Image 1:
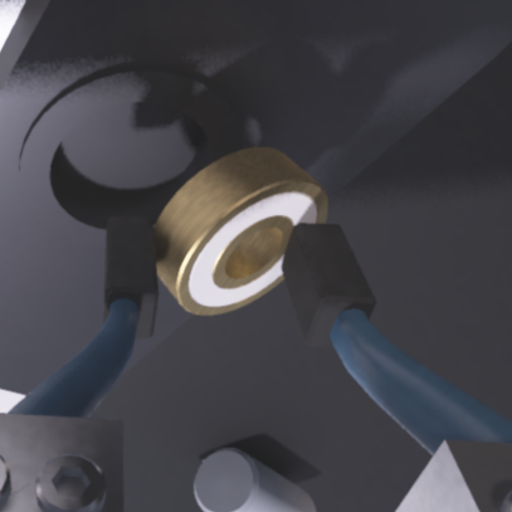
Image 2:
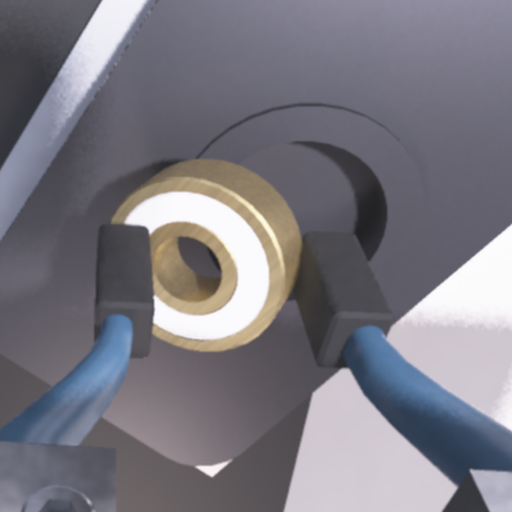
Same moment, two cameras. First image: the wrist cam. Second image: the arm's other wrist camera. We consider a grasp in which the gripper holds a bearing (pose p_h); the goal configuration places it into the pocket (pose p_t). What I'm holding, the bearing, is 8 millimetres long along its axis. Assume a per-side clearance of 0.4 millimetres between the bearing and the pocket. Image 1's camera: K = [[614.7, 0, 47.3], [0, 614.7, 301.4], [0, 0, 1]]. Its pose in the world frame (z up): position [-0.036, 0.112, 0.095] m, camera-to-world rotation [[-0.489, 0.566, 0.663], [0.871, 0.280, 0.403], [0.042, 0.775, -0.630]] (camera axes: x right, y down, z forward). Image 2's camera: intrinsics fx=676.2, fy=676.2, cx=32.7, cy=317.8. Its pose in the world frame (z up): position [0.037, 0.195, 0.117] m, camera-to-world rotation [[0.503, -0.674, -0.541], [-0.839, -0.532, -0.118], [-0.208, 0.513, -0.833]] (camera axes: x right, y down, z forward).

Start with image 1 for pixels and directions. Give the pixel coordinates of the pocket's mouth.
[130, 172]
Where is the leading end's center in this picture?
[221, 220]
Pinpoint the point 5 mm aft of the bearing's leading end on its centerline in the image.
[241, 241]
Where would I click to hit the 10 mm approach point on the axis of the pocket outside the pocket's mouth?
[138, 215]
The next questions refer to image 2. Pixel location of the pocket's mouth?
[292, 226]
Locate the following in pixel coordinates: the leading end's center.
[209, 246]
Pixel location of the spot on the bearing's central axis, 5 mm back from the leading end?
[195, 261]
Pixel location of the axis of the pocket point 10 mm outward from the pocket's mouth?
[300, 255]
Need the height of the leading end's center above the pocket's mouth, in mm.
11.2 mm
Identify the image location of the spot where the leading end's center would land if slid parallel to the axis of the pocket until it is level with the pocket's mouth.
[208, 215]
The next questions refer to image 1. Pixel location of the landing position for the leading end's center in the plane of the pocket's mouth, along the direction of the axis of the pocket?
[206, 171]
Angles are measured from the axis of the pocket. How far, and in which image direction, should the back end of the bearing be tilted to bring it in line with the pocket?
21° to the left
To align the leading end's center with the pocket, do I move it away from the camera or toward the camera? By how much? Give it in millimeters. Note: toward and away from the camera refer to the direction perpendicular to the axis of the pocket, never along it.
toward, 4.4 mm
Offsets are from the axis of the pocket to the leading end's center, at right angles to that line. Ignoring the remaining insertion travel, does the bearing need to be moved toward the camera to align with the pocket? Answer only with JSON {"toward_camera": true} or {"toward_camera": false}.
{"toward_camera": true}
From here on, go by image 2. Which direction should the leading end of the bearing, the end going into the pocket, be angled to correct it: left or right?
left
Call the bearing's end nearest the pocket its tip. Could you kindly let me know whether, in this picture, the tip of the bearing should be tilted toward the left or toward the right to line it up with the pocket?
The tip should be tilted toward the left.
